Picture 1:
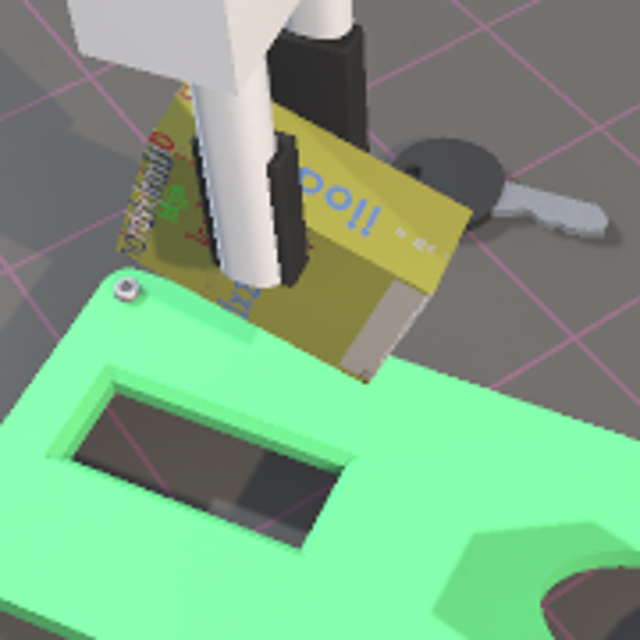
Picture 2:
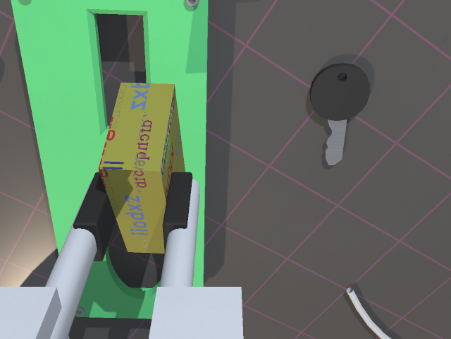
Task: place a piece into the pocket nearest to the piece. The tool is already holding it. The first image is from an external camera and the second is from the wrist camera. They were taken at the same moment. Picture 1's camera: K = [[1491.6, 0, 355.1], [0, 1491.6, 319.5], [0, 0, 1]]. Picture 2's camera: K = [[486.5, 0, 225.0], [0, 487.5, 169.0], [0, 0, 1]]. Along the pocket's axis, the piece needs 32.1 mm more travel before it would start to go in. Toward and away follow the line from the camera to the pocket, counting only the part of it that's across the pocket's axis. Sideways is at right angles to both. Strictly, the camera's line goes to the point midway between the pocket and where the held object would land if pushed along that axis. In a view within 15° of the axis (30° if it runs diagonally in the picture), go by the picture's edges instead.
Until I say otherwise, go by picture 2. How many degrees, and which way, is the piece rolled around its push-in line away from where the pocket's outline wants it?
2.1° counterclockwise.
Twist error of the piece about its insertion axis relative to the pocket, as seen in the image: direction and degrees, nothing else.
counterclockwise 2.1°
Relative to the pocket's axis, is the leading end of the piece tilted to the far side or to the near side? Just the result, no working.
near side
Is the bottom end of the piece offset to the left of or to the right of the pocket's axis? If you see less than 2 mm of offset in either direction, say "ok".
right
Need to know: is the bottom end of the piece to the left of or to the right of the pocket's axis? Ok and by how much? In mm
18.2 mm right
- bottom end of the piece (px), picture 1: [263, 280]
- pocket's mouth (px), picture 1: [200, 455]
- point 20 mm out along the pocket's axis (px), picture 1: [185, 389]
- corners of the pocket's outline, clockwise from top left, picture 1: [110, 374], [344, 460], [300, 544], [59, 450]
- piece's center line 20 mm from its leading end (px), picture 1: [293, 219]
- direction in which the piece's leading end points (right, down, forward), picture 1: [-0.27, 0.43, 0.86]
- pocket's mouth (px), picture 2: [122, 77]
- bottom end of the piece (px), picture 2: [156, 133]
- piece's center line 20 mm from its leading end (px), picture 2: [148, 182]
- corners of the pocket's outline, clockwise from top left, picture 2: [92, 14], [142, 16], [148, 133], [104, 131]
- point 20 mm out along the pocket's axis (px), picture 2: [111, 98]
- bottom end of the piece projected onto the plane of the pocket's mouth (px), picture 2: [166, 96]
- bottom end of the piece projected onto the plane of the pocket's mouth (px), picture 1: [279, 394]
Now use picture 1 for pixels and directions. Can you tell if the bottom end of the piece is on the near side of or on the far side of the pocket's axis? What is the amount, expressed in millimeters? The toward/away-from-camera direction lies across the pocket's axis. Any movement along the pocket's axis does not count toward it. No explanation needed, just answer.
9.6 mm to the far side
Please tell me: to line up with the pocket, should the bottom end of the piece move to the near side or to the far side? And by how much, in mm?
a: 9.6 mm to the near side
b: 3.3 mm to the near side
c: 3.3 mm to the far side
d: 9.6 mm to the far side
a
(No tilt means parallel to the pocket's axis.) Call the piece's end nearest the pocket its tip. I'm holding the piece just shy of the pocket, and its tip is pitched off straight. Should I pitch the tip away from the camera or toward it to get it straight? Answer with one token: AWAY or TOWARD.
TOWARD
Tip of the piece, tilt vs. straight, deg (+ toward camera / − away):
-14.6°
